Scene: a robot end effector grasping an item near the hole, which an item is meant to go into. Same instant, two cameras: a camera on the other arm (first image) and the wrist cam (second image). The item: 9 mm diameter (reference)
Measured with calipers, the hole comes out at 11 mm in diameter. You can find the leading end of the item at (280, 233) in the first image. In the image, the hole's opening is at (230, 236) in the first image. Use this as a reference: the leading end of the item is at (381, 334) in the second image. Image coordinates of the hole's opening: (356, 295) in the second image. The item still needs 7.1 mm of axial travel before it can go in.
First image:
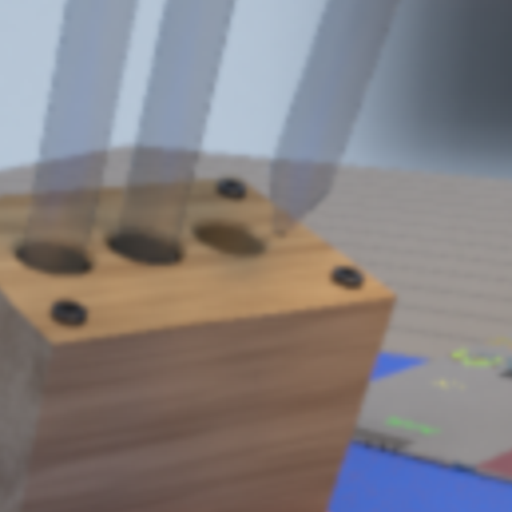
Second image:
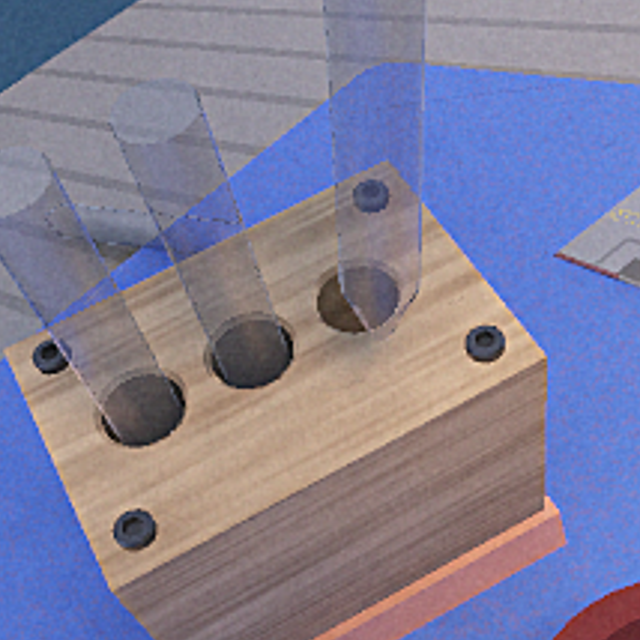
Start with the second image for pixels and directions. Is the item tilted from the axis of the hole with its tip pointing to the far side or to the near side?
Near side
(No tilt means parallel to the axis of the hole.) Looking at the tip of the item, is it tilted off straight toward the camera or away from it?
Toward
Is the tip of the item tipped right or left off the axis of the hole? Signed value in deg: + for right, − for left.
-8
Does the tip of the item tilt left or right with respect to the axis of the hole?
Left
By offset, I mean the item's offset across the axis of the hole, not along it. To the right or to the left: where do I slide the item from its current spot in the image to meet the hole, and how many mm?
To the left, 2 mm
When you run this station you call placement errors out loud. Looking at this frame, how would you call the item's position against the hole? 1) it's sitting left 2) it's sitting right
2
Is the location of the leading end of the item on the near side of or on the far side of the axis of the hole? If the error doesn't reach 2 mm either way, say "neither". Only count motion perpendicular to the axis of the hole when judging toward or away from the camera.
Near side
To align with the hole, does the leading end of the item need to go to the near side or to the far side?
Far side
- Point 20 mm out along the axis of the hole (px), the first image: (262, 113)
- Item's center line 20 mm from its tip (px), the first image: (328, 98)
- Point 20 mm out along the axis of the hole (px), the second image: (331, 184)
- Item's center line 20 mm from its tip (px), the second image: (378, 197)
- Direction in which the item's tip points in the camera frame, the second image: [0.01, 0.60, 0.80]
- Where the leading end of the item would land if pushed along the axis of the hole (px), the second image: (388, 369)
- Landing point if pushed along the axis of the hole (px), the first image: (268, 277)
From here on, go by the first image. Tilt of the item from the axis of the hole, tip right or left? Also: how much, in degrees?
4° left
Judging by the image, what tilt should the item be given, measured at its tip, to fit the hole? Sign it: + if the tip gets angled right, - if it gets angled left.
4°
